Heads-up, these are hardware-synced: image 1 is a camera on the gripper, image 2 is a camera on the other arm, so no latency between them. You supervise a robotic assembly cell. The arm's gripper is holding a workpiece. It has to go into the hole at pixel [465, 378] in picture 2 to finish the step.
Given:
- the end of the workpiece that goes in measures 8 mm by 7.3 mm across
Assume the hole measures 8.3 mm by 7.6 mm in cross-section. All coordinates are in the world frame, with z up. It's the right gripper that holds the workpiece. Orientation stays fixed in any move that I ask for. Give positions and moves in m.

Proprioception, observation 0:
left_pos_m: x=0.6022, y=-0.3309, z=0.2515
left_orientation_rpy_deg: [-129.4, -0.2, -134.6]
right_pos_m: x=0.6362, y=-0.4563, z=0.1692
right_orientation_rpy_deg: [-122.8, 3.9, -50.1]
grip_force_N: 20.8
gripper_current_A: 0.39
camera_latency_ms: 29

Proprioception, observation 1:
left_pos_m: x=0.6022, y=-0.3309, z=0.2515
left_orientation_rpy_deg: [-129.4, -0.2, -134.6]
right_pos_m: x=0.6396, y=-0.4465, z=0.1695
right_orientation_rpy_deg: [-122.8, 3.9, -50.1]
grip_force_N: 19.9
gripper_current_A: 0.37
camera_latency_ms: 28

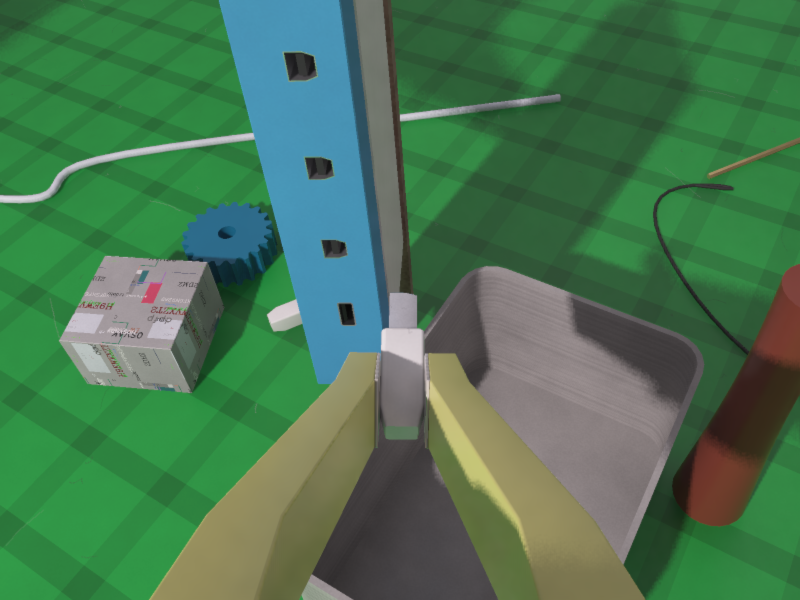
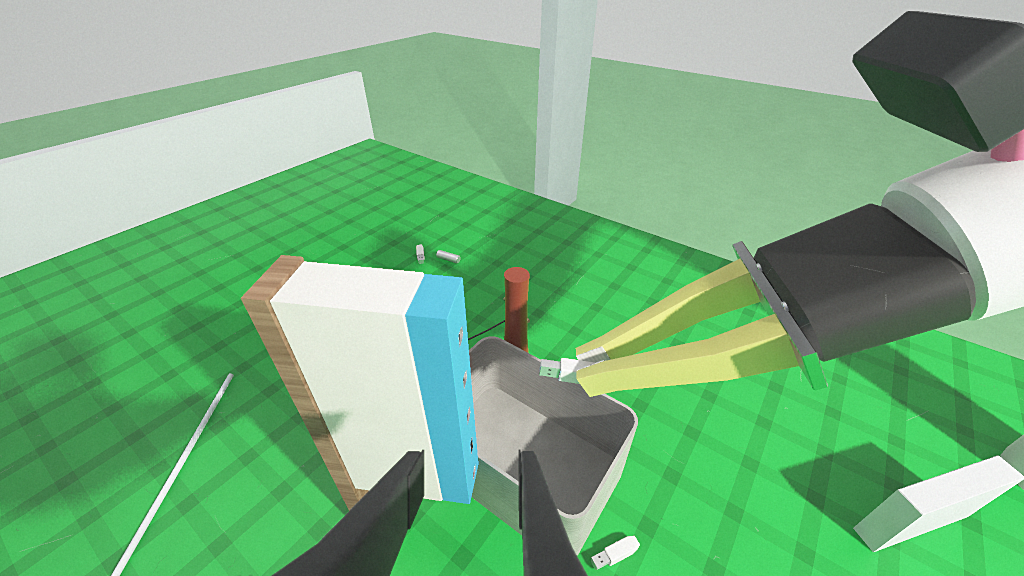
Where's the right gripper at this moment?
x=0.6396, y=-0.4465, z=0.1695
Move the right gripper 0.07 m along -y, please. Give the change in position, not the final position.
x=0.0000, y=-0.0700, z=0.0000
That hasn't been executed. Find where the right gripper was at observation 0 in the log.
x=0.6362, y=-0.4563, z=0.1692
